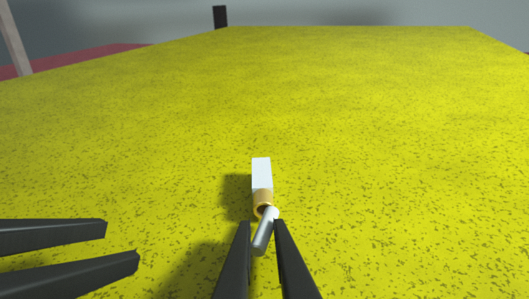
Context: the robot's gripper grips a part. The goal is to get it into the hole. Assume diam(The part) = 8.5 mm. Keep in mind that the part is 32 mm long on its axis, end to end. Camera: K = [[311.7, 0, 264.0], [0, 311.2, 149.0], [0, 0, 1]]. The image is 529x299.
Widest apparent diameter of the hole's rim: 15 px
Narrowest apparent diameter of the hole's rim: 12 px
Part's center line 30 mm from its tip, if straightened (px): [276, 248]
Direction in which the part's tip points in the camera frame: [0.27, -0.47, 0.84]
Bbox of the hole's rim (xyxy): [256, 204, 271, 216]
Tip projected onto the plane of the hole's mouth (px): [272, 206]
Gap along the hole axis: 4.0 mm

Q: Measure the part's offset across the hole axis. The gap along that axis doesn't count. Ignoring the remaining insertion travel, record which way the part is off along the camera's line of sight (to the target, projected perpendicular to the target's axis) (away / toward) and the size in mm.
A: Toward, 2.6 mm

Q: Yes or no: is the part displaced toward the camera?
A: Yes

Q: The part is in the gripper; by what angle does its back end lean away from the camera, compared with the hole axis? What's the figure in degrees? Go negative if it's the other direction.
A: +1

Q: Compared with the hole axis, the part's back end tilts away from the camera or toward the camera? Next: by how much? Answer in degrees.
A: Away, 1 deg

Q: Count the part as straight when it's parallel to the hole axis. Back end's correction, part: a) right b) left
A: a

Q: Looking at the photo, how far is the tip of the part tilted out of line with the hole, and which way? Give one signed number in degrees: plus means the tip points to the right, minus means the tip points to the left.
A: 18°
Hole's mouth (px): [263, 210]
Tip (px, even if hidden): [272, 210]
